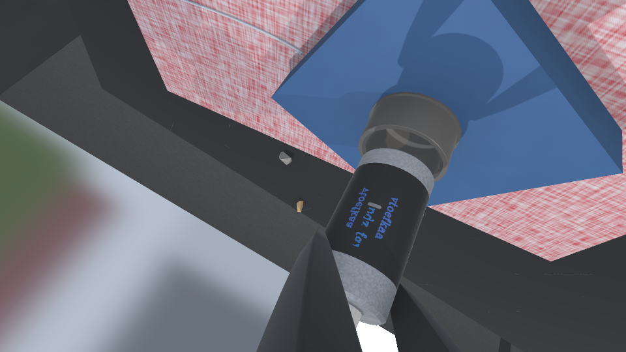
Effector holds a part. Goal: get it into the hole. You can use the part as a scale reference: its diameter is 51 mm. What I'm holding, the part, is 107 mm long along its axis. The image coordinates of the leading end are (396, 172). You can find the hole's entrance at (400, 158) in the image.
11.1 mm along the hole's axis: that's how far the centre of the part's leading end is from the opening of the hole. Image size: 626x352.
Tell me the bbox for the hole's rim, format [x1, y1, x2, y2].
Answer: [364, 130, 439, 181]
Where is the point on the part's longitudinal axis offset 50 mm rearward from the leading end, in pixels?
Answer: (370, 234)
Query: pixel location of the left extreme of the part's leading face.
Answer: (364, 159)
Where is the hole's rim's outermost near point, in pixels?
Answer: (409, 134)
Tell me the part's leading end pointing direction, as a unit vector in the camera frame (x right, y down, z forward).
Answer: [0.45, -0.76, 0.47]
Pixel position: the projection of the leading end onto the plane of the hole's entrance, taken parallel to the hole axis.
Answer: (401, 159)
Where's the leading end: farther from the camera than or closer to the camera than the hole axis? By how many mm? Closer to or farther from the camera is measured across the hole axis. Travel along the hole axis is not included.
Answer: Farther, 1 mm
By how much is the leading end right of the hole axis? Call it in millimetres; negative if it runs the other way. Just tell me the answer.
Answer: 1
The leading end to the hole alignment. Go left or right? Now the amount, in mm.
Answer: Left, 1 mm
